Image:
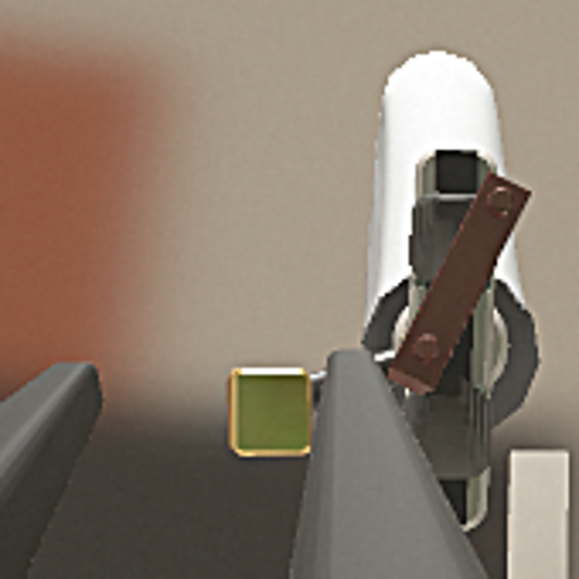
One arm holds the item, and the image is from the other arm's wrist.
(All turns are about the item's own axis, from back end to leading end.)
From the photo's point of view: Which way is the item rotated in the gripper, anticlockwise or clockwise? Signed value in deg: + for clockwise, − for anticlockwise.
24
